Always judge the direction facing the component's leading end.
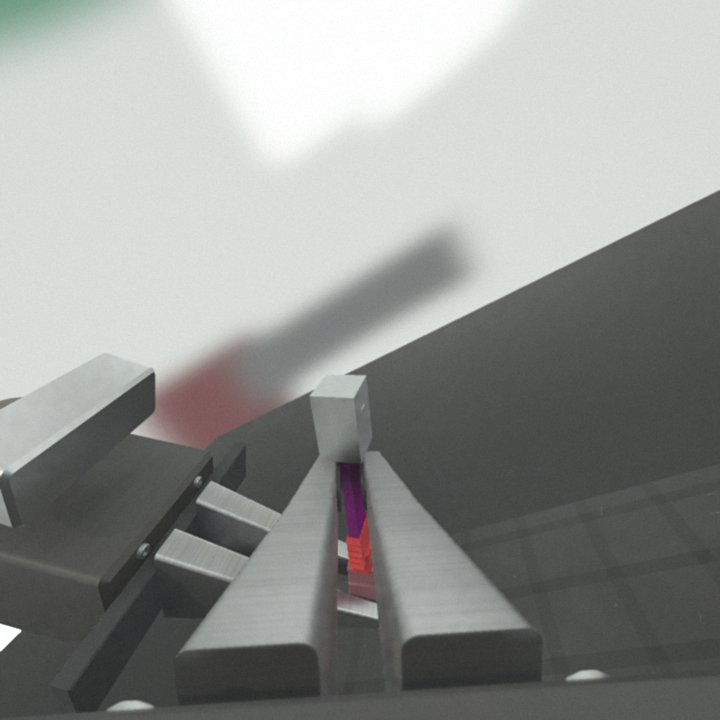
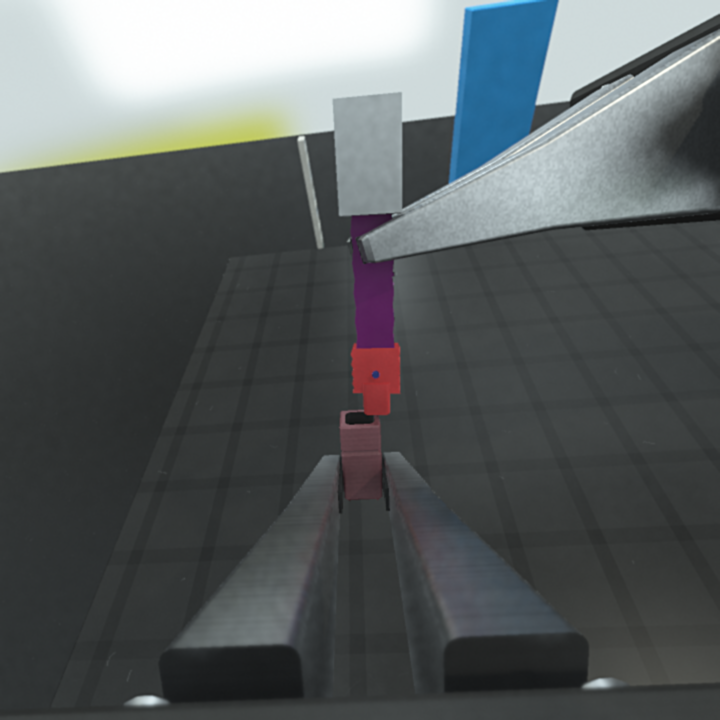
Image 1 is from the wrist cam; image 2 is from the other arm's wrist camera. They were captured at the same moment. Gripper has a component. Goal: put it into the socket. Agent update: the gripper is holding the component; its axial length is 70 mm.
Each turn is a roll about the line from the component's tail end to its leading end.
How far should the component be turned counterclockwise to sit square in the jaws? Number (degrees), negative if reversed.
-18
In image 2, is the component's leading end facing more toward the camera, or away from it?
away
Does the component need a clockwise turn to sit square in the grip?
yes
